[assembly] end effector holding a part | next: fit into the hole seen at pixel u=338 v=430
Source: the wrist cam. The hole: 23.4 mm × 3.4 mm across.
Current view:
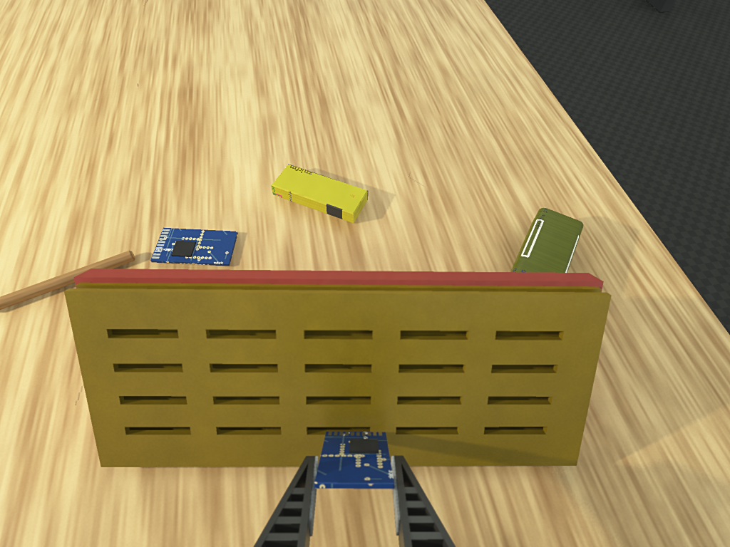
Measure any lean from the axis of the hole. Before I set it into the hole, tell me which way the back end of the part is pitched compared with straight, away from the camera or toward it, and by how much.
Toward the camera by 19°

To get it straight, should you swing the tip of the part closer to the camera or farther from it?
closer

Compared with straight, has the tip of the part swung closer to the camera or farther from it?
farther

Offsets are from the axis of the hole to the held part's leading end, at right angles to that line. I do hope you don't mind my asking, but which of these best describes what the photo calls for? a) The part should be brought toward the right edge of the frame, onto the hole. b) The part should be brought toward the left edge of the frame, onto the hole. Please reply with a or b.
b

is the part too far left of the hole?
no

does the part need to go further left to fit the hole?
yes
